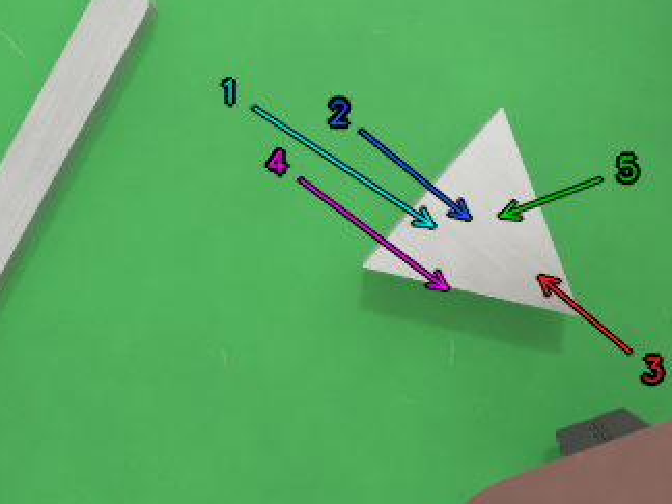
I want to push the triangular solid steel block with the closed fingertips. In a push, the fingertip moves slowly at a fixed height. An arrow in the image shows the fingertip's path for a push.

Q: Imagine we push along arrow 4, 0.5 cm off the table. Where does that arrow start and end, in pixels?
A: From (300, 180) to (445, 288)

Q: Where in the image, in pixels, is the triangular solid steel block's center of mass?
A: (477, 227)

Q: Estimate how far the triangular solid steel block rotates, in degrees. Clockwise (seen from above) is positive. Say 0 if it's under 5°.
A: -61
